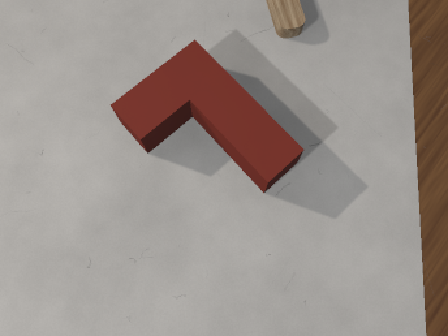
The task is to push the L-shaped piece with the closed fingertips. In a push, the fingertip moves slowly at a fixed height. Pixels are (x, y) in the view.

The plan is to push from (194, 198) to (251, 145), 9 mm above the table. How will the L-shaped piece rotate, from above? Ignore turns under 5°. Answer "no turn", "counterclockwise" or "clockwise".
counterclockwise
